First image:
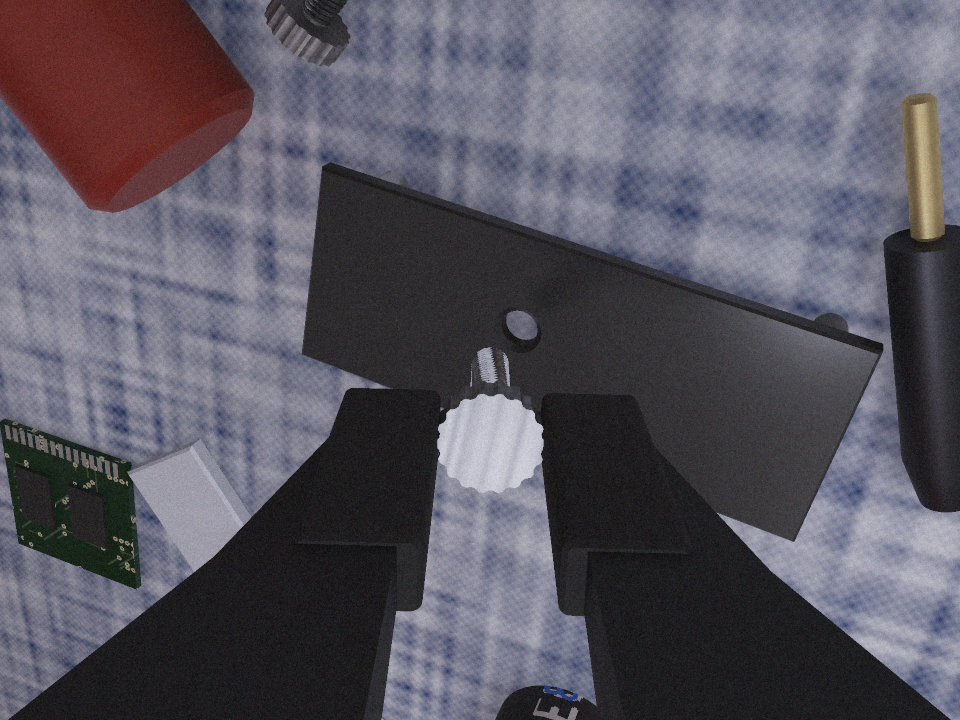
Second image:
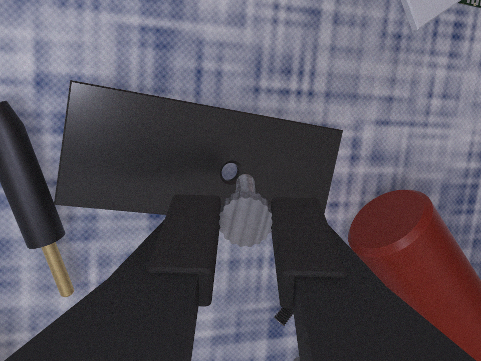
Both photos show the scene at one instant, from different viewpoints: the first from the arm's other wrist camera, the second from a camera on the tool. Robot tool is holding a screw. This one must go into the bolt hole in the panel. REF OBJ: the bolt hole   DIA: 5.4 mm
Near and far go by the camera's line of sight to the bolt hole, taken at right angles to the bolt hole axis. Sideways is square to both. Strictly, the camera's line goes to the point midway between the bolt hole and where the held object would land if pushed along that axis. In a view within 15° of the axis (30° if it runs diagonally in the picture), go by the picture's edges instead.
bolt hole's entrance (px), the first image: [517, 330]
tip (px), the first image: [490, 363]
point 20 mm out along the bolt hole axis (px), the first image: [466, 393]
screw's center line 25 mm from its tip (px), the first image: [490, 443]
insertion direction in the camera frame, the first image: [0.36, -0.42, 0.83]
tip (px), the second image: [245, 182]
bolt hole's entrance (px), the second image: [231, 172]
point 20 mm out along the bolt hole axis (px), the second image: [257, 189]
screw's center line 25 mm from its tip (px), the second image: [245, 222]
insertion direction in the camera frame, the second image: [-0.34, -0.22, 0.91]
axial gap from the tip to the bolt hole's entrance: 11.6 mm
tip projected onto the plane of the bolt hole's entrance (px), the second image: [231, 173]
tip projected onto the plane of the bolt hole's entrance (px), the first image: [518, 329]
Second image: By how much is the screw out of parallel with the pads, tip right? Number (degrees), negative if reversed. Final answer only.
0
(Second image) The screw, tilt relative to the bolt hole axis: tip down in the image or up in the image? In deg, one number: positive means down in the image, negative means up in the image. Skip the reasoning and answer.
-7
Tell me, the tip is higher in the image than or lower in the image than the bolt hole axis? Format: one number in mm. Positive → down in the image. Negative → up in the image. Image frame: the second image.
0.2
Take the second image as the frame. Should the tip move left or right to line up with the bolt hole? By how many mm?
right, 0.1 mm
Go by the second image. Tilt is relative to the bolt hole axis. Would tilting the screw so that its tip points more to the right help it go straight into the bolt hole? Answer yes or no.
no
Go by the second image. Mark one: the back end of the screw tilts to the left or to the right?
left
